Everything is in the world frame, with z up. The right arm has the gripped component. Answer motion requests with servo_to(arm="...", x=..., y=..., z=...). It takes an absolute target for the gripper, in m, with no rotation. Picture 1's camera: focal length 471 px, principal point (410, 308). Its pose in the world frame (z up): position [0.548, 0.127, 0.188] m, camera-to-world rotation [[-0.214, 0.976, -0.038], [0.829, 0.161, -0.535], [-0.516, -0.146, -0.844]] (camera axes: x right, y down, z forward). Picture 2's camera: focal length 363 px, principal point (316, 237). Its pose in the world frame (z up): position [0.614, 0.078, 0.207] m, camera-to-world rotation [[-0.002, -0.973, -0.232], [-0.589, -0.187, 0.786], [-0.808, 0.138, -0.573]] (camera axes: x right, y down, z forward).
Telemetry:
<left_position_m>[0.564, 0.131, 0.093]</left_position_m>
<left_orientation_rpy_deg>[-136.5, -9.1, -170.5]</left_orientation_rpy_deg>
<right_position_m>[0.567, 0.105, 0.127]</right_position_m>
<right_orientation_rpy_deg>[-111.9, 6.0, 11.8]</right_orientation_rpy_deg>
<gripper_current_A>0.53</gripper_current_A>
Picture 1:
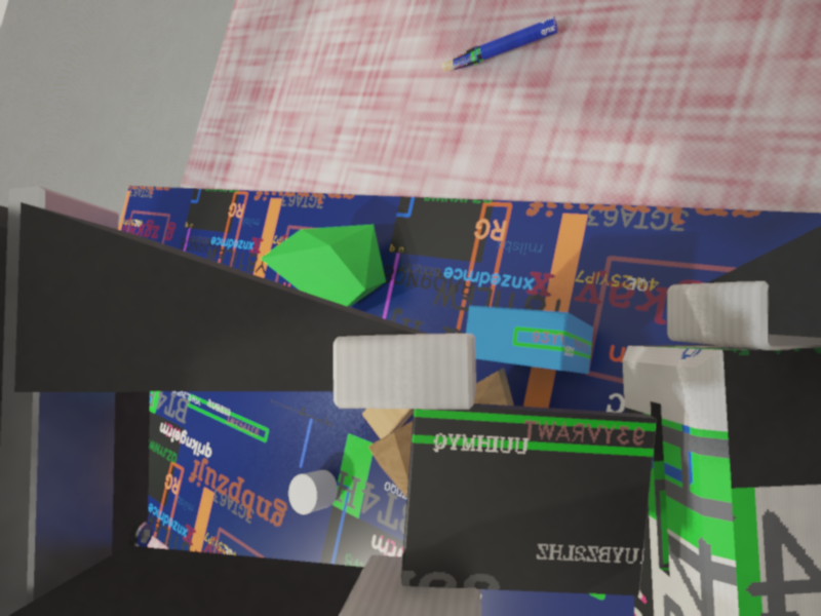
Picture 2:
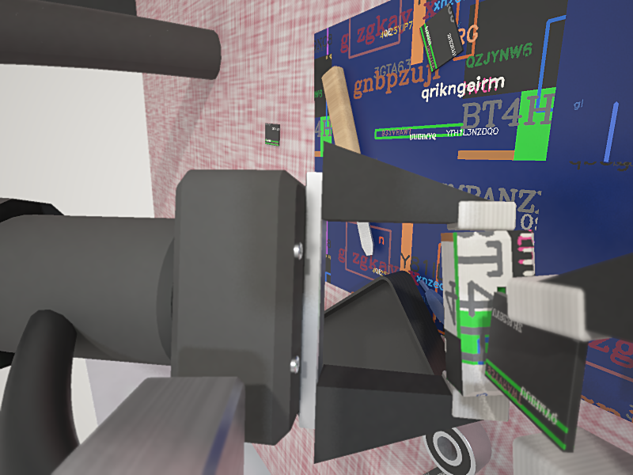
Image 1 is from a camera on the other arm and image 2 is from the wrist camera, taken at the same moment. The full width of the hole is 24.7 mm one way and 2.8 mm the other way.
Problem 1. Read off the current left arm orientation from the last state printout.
[-136.5, -9.1, -170.5]

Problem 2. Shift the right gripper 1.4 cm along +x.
servo_to(arm="right", x=0.581, y=0.105, z=0.127)
